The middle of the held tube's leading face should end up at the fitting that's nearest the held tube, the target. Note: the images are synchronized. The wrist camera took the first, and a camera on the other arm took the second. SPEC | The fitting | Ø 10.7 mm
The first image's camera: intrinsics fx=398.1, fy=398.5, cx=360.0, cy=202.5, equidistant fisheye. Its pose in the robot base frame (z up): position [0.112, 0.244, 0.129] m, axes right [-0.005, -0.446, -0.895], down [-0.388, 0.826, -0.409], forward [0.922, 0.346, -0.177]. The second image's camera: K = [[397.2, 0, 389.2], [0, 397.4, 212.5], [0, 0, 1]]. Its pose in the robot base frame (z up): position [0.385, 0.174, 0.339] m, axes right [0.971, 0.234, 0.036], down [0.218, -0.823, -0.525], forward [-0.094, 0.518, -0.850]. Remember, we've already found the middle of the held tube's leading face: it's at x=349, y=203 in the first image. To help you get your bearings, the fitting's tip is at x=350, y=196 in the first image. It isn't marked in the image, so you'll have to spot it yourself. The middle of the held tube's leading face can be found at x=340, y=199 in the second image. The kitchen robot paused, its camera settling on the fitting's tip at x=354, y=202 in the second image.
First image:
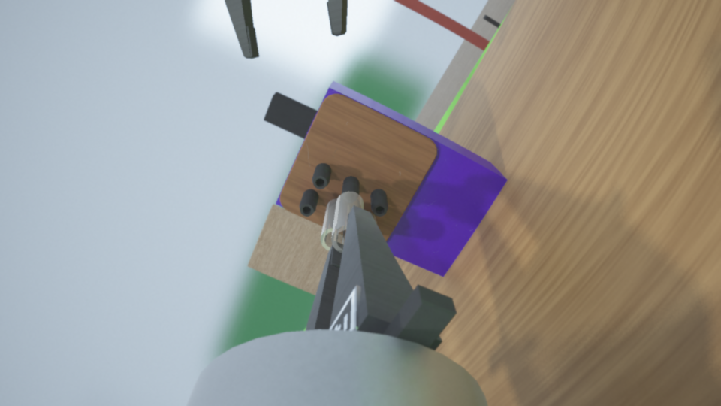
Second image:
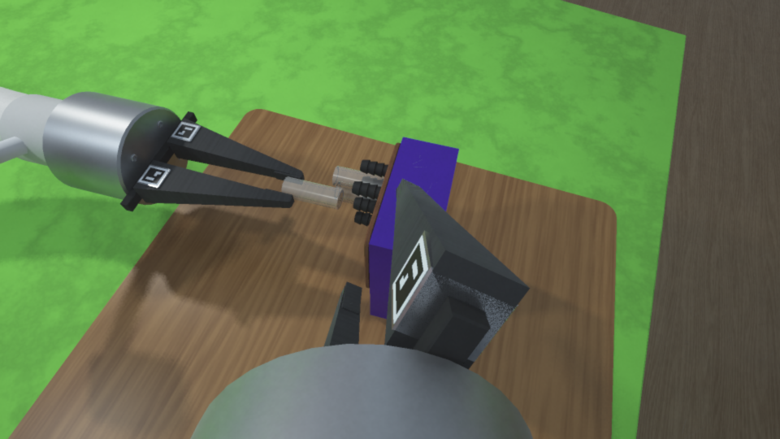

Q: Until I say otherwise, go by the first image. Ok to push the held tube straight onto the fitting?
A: Yes. It's lined up and straight, so push it straight on.
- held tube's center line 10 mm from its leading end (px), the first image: x=349, y=211
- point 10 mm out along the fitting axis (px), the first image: x=350, y=203
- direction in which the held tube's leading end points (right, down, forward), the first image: [0.00, -0.40, 0.92]
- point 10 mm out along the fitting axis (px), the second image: x=341, y=199
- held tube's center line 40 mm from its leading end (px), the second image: x=289, y=187
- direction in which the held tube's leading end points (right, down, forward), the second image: [0.97, 0.23, -0.10]
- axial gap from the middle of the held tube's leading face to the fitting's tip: 11 mm
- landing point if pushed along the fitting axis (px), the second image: x=354, y=202
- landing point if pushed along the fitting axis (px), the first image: x=350, y=196
